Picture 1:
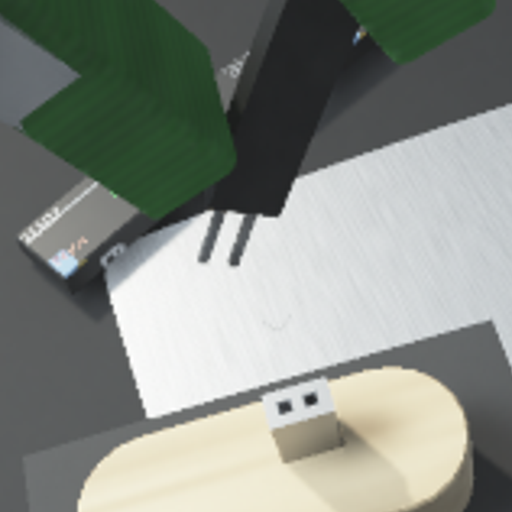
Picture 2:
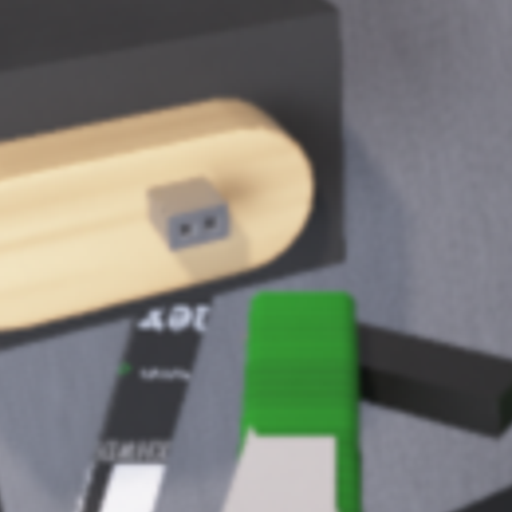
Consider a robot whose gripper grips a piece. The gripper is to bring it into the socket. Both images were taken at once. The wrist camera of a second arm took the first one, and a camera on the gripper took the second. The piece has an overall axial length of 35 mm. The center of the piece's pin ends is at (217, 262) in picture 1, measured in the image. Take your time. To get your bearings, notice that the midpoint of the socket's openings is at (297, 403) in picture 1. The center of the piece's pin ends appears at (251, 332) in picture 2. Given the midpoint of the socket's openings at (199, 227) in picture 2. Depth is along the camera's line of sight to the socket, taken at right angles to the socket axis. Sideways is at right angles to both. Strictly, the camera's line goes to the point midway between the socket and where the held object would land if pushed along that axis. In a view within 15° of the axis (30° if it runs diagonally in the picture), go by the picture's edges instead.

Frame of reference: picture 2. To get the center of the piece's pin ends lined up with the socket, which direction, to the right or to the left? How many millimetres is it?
2.6 mm right

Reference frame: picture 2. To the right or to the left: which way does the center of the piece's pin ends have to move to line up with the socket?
right

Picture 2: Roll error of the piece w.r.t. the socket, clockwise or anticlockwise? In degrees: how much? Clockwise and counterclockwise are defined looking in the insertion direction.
0°

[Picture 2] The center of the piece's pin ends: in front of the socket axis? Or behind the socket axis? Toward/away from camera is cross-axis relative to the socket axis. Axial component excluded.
in front

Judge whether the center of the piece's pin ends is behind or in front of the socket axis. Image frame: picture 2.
in front

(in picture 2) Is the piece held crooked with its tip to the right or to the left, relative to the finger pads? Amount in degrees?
54° left
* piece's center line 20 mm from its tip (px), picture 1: (274, 111)
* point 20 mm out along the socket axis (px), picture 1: (268, 312)
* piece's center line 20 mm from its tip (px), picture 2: (392, 369)
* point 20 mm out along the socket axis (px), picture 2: (253, 298)
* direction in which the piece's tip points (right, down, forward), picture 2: [-0.81, -0.03, 0.59]
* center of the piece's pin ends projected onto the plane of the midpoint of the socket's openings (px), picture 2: (172, 223)
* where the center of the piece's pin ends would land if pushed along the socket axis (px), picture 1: (267, 401)

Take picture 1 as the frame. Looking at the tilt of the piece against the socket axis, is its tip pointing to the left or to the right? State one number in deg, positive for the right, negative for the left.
-30

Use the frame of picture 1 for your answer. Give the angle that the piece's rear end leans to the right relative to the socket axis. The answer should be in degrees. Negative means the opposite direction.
30

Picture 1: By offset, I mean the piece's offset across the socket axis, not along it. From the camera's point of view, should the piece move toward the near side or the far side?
Toward the near side.
